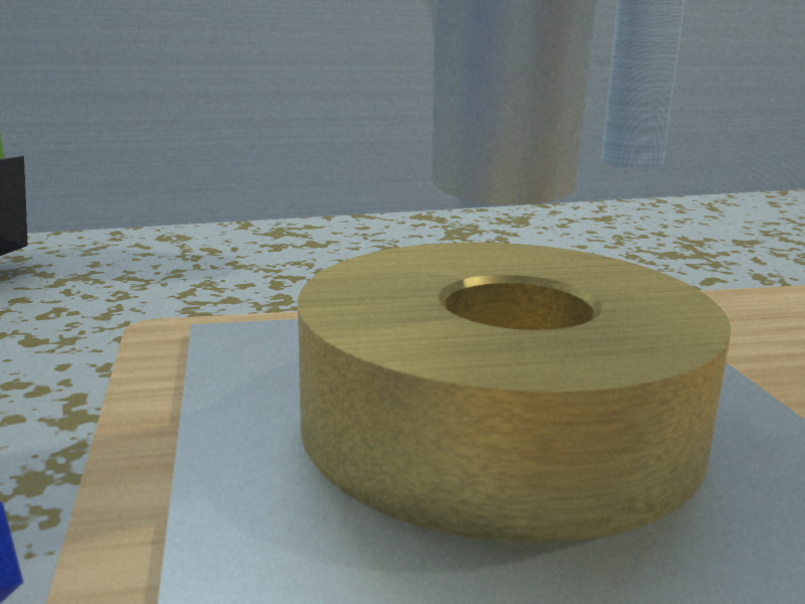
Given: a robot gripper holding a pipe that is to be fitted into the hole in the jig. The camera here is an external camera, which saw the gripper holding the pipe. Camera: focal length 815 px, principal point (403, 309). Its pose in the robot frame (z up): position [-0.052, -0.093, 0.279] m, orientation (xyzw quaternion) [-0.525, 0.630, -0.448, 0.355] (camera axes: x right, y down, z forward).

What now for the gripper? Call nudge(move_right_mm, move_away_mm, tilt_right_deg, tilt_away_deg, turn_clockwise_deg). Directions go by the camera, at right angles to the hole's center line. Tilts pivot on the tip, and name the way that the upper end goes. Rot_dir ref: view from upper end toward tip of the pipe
nudge(5.8, -8.4, 0, 8, 0)
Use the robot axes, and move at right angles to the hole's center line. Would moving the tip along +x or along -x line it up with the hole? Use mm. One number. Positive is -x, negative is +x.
10
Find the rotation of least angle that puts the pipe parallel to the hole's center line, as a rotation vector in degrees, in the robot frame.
[3, 8, 0]
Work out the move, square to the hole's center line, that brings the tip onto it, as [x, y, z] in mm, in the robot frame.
[-9.9, -2.7, 0.0]
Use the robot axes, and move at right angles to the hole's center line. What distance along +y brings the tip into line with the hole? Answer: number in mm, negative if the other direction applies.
-3
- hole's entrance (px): (519, 299)
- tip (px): (503, 178)
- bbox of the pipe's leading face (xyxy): [432, 156, 577, 205]
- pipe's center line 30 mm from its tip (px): (511, 52)
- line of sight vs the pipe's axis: 71°
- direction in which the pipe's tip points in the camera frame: [0.00, 0.88, 0.48]
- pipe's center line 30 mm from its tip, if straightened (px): (512, 50)
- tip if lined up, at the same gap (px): (527, 187)
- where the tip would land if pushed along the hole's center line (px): (496, 287)
